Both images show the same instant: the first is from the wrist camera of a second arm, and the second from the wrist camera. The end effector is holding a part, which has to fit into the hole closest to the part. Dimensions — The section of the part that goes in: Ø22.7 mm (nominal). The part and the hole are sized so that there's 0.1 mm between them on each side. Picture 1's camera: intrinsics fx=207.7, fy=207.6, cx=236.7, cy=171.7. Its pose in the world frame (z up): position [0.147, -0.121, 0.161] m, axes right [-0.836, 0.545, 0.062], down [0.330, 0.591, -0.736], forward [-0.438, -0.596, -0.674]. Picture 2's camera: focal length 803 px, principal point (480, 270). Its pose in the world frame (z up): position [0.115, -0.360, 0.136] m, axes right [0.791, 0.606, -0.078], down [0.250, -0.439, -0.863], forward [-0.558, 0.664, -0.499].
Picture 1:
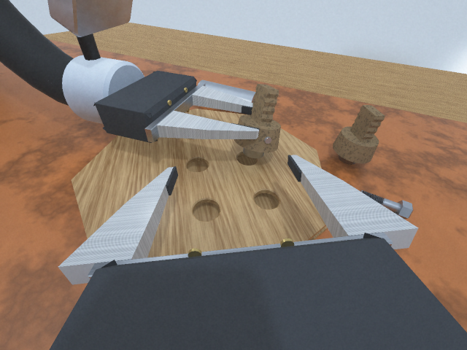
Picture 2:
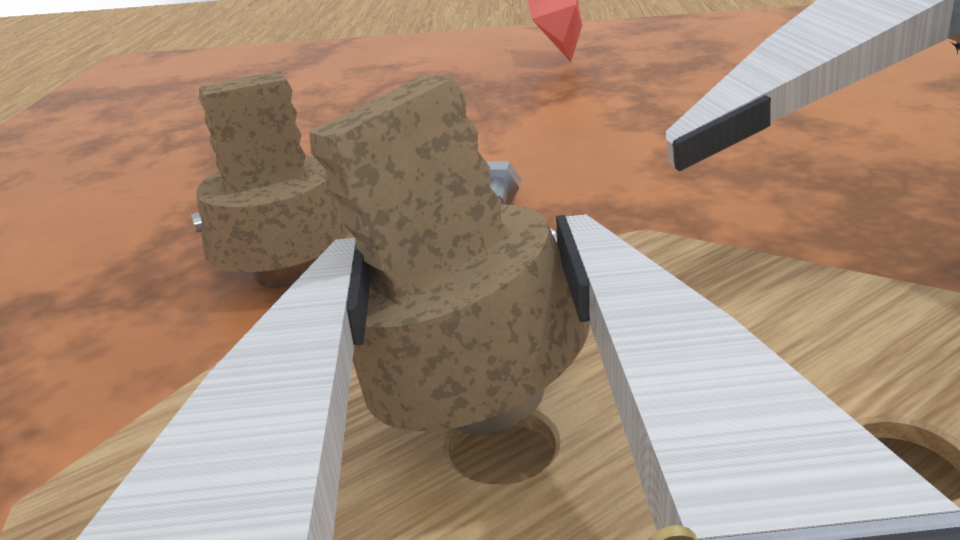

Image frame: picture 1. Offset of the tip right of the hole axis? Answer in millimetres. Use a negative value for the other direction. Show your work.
Tip at (253, 153), hole at (247, 158)
Gap along the axis ≈ 7.1 mm
Pushed straight in, it lands at (252, 158)
Its miss has a component of 4.9 px right
Scale that way ≈ 0.91 px/mm
Offset = 4.9 / 0.91 = 5.4 mm
Answer: +5.4
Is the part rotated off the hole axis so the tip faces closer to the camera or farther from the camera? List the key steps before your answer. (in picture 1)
If it were straight, the part would be seen about 53° from end-on
It's seen about 66° from end-on
Its top leans 66 - 53 = 13° farther from the camera, so its tip points closer to the camera
Answer: Closer
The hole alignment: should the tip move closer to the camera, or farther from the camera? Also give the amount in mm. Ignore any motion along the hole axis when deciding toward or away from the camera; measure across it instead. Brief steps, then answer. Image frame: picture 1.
Picture 1: tip at (253, 153), hole at (247, 158)
Picture 2: tip at (495, 399), hole at (501, 441)
Let g be the gap along the axis, d the offset away from picture 1's camera, and s the offset to the right in picture 1
s ≈ 5.4 mm
In picture 1 it looks 5.3 mm out along the axis: 0.79 g + 0.62 d - 0.01 s = 5.3
In picture 2 it looks -0.6 mm across the axis (right is positive): -0.98 d - 0.18 s = -0.6
Solving: g = 7.1 mm, d = -0.4 mm
Answer: Farther, 0.4 mm
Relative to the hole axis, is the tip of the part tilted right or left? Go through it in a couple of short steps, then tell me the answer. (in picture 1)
Tip at (253, 153)
50 mm back along its center line: (263, 106)
If it were straight, that would be at (259, 110)
The difference has a component of 3.7 px right
At about 1.08 px/mm, that's 3.7 / 1.08 = 3.4 mm
Its top leans asin(3.4 / 50) = 4° that way, so its tip points left
Answer: Left
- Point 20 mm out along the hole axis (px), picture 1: (249, 142)
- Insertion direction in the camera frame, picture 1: [-0.06, 0.74, 0.67]
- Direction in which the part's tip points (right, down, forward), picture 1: [-0.16, 0.85, 0.50]
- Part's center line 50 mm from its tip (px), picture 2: (416, 194)
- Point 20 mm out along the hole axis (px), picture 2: (495, 366)
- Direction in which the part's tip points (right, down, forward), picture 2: [0.30, 0.84, 0.46]
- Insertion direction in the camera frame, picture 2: [0.08, 0.86, 0.50]
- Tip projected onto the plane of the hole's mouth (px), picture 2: (497, 425)
